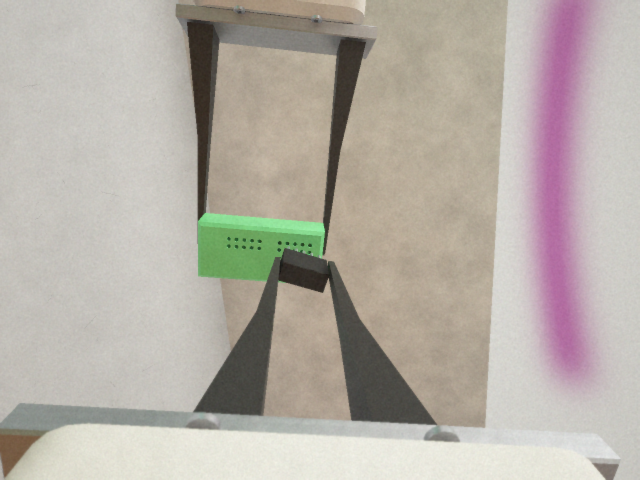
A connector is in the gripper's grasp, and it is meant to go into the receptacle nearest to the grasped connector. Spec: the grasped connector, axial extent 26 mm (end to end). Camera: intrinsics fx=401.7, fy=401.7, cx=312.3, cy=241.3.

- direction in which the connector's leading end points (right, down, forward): [-0.04, -0.30, 0.95]
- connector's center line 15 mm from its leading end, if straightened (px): (303, 269)
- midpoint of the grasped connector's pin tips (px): (302, 255)
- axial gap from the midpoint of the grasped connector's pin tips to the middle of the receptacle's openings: 9 mm
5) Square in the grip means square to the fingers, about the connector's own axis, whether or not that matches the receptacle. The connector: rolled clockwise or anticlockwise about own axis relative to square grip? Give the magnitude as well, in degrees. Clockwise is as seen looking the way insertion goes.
clockwise, 12 degrees
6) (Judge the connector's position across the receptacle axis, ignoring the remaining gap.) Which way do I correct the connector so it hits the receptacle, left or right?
left
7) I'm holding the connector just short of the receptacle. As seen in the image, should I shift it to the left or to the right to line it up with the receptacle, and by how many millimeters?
To the left, 4 mm
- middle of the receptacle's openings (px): (294, 247)
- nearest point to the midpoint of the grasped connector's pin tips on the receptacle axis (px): (294, 254)
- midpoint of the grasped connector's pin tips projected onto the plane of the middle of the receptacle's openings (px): (302, 248)
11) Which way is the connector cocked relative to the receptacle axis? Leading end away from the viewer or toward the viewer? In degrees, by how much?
away, 2 degrees
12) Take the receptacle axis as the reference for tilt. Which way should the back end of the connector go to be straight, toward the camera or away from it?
Away from the camera, by 2°.
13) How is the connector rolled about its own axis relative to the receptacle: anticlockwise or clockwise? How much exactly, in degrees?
clockwise, 12 degrees
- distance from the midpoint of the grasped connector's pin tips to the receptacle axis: 4 mm
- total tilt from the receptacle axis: 2 degrees
